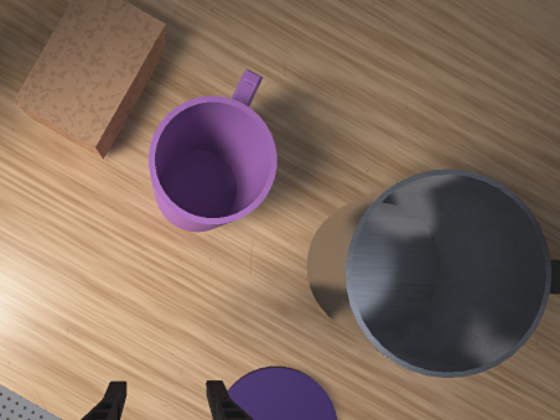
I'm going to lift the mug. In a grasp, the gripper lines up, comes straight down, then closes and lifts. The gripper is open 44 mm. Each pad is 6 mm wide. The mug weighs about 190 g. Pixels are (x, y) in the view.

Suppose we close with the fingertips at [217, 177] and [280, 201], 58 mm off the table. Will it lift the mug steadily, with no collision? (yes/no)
yes
